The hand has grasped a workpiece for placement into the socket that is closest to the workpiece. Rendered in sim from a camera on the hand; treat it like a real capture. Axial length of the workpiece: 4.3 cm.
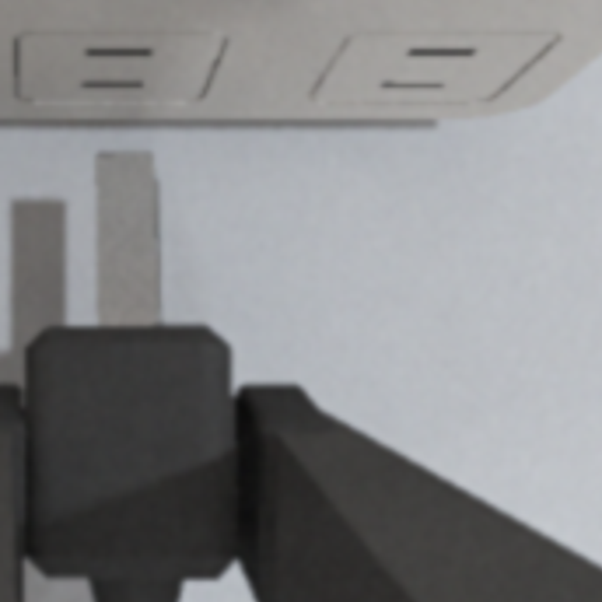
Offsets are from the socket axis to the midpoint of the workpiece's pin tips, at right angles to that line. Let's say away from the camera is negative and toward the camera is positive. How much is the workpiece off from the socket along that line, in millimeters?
-6 mm
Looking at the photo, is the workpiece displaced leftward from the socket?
No
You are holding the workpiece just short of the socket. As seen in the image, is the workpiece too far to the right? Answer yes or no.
Yes
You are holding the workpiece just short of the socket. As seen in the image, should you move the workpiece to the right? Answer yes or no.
No
